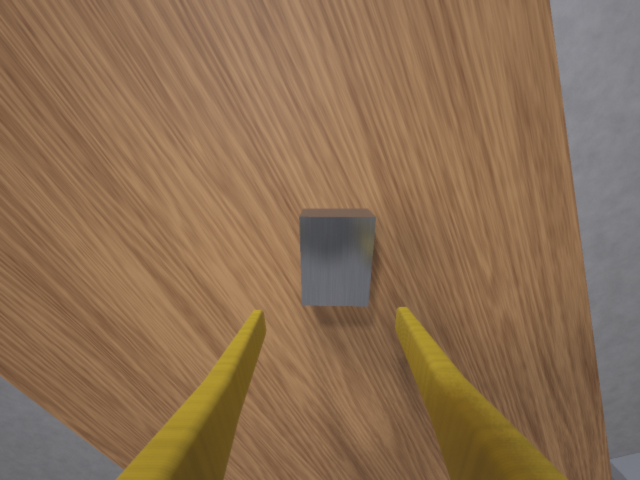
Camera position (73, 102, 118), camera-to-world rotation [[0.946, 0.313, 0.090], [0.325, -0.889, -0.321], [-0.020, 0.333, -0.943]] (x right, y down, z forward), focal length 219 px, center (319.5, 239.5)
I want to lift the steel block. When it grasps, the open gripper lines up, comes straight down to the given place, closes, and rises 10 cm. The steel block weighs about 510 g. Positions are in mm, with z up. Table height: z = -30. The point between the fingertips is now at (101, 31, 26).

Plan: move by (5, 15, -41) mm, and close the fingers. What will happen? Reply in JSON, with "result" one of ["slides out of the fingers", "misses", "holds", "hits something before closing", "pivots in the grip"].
{"result": "holds"}

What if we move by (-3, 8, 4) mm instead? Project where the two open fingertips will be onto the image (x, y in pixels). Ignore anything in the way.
(261, 311) and (399, 308)

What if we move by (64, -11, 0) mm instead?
(371, 368) and (493, 367)

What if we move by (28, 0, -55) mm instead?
(319, 282) and (407, 280)

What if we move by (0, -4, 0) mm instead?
(263, 327) and (392, 324)

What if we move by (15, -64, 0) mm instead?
(263, 408) and (372, 407)

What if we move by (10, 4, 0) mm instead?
(286, 321) and (418, 318)
